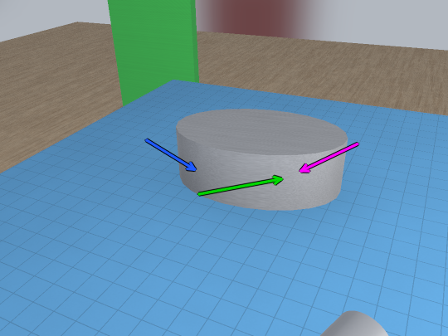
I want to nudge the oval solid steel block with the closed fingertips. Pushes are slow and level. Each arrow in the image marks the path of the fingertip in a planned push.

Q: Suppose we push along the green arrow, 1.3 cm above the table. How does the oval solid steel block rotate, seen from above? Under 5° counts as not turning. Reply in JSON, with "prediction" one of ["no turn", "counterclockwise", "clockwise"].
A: {"prediction": "counterclockwise"}
